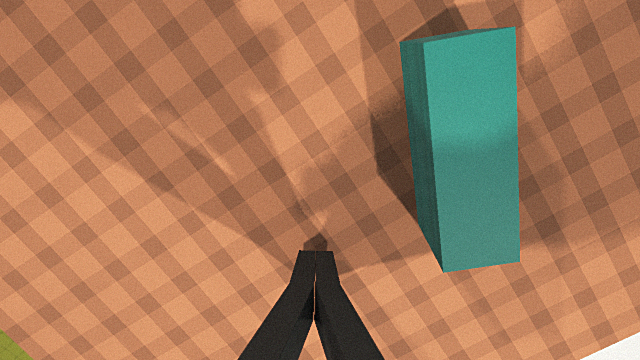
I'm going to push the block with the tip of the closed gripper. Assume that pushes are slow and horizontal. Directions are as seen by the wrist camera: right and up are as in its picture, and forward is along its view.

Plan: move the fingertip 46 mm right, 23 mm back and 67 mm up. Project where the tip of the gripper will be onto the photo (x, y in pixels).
(453, 79)

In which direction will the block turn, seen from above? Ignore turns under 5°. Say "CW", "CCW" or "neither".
CW
